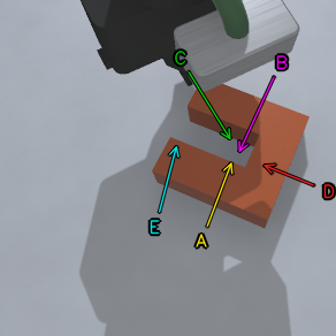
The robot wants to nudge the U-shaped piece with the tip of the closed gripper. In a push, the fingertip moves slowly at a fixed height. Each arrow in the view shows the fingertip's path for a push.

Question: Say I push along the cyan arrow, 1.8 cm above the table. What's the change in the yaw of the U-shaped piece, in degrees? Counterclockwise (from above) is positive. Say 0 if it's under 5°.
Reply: -28
